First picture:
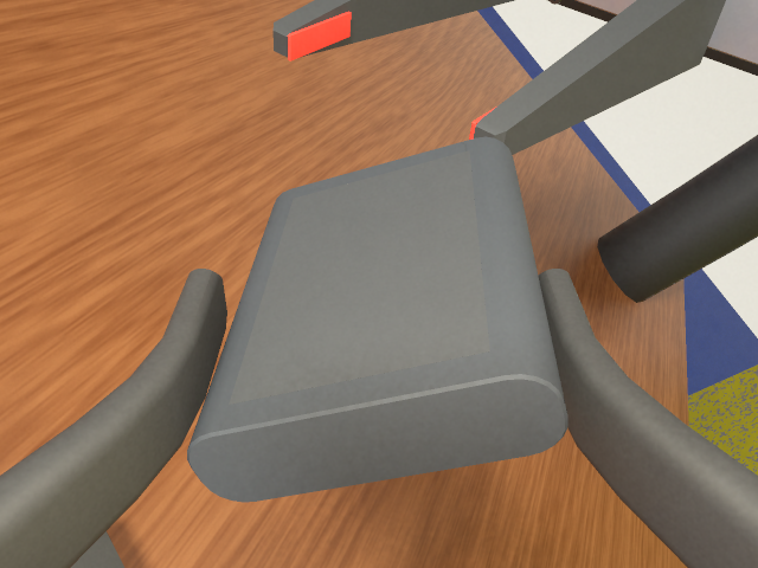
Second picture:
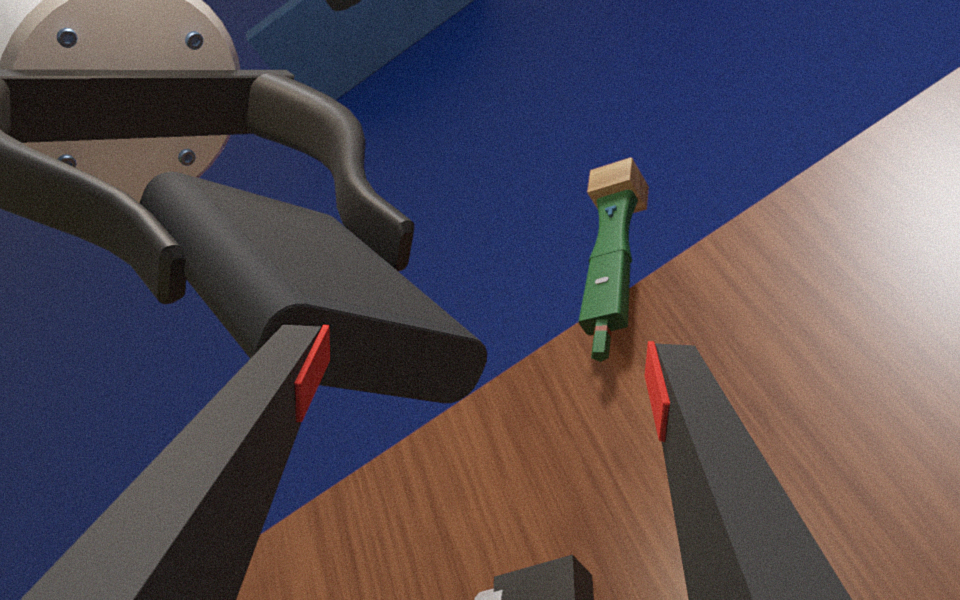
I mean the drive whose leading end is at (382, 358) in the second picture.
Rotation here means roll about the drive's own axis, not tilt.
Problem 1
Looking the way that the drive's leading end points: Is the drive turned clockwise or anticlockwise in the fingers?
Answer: anticlockwise
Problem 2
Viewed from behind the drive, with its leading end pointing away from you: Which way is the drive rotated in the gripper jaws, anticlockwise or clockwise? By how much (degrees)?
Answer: 18° anticlockwise
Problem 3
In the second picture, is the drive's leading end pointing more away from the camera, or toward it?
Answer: toward
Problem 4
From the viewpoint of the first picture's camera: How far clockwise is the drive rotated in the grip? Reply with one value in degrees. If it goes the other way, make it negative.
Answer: -18
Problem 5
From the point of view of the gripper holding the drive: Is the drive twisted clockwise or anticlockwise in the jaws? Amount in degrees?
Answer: 18° anticlockwise
